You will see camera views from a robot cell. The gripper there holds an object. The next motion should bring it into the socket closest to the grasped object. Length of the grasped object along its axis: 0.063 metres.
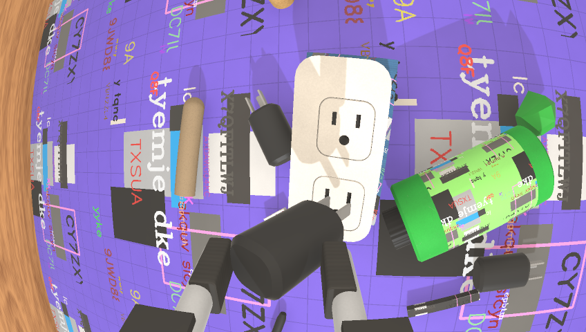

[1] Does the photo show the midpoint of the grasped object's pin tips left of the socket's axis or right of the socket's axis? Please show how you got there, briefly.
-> Tip at (338, 213), socket at (336, 204)
Gap along the axis ≈ 14.1 mm
Pushed straight in, it lands at (342, 202)
Its miss has a component of 4.9 px right
Scale that way ≈ 1.74 px/mm
Offset = 4.9 / 1.74 = 2.8 mm
=> Right
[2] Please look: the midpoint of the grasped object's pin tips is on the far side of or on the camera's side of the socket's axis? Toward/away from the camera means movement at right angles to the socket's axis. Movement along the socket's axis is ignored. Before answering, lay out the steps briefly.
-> Tip at (338, 213), socket at (336, 204)
Gap along the axis ≈ 14.1 mm
Pushed straight in, it lands at (342, 202)
Its miss has a component of 3.9 px towards the camera
Scale that way ≈ 1.57 px/mm
Offset = 3.9 / 1.57 = 2.5 mm
=> Camera's side
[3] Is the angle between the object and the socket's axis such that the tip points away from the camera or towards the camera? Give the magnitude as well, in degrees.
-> Towards, 7 degrees
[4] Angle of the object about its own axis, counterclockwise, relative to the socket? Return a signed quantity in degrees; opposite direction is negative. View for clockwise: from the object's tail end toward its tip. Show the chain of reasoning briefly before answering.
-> Across its tip, its midline runs from (327, 209) to (350, 217)
Matched to the socket, that would run from (327, 209) to (350, 218)
So it's rolled about 2° counterclockwise
=> 2
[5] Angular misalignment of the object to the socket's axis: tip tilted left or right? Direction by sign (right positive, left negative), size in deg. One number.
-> 21
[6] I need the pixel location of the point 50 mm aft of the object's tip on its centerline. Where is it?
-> (272, 257)
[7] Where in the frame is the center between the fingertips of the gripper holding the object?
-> (276, 255)
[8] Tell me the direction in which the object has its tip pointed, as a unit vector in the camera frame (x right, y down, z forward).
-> [0.64, -0.26, 0.72]
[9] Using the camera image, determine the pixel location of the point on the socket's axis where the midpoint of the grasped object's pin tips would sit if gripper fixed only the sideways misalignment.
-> (332, 215)
